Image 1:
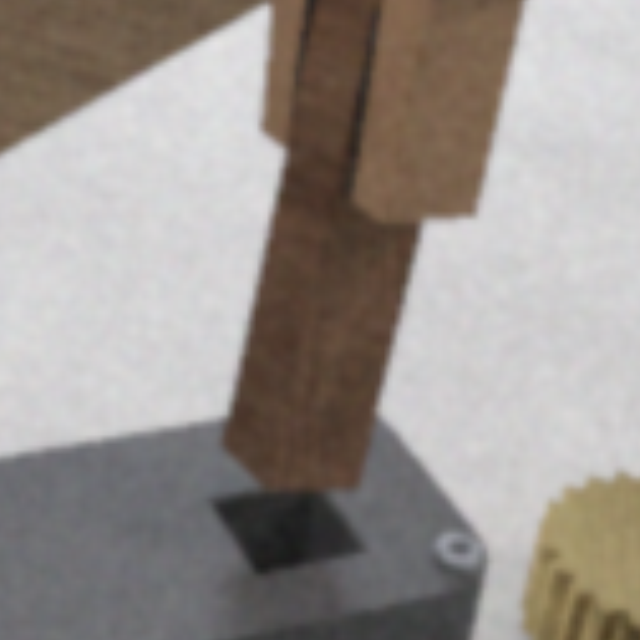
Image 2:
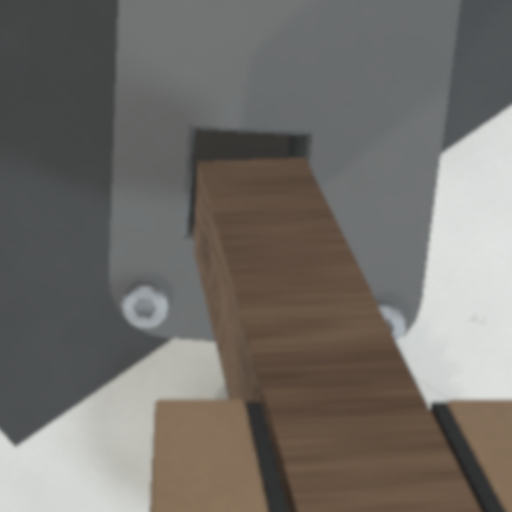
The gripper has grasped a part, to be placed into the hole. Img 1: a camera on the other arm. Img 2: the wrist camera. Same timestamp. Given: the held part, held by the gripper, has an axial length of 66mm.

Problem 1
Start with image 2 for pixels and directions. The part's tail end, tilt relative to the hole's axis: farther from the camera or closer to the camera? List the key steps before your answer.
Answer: Leading end at (248, 205)
30 mm back along its center line: (306, 370)
If it were straight, that would be at (256, 313)
The difference has a component of 64.8 px farther from the camera
At about 9.24 px/mm, that's 64.8 / 9.24 = 7.0 mm
Its tail end leans asin(7.0 / 30) = 13° that way, so its leading end points closer to the camera
Final answer: farther
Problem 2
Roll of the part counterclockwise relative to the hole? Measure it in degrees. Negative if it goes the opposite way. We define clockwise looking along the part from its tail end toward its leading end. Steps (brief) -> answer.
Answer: Across its leading end, its midline runs from (195, 207) to (300, 204)
Matched to the hole, that would run from (195, 206) to (300, 205)
So it's rolled about 2° counterclockwise
Final answer: +2
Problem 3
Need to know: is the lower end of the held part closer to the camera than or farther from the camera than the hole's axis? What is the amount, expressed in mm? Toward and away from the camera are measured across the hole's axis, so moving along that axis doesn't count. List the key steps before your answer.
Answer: Image 2: leading end at (248, 205), hole at (245, 186)
Image 1: leading end at (288, 467), hole at (287, 524)
Let g be the gap along the axis, d the offset away from image 2's camera, and s the offset to the right in image 2
s ≈ 0.2 mm
In image 2 it looks 2.5 mm out along the axis: 0.33 g + 0.94 d = 2.5
In image 1 it looks 7.4 mm out along the axis: 0.78 g + 0.37 d + 0.5 s = 7.4
Solving: g = 9.7 mm, d = -0.8 mm
Final answer: closer, 0.8 mm
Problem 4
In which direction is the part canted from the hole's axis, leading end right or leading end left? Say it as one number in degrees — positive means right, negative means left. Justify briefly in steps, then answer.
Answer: Leading end at (248, 205)
30 mm back along its center line: (306, 370)
If it were straight, that would be at (256, 313)
The difference has a component of 45.9 px right
At about 10.3 px/mm, that's 45.9 / 10.3 = 4.5 mm
Its tail end leans asin(4.5 / 30) = 9° that way, so its leading end points left
Final answer: -9
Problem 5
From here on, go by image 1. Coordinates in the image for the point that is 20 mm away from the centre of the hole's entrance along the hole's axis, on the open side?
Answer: (301, 402)
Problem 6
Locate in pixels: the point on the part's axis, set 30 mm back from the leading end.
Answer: (339, 250)
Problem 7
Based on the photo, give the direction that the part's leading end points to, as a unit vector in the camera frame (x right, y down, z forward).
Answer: [-0.18, 0.92, 0.34]
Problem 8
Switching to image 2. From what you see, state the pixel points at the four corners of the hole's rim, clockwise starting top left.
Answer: (192, 129), (307, 136), (297, 243), (186, 234)
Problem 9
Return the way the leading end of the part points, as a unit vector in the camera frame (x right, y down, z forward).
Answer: [-0.06, -0.45, 0.89]
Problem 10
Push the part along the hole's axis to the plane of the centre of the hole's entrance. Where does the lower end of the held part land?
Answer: (246, 181)
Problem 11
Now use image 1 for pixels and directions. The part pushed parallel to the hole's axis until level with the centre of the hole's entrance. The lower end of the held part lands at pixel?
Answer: (281, 525)
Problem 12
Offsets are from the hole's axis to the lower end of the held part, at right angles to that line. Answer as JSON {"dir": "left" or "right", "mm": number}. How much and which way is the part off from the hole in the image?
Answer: {"dir": "left", "mm": 0.7}
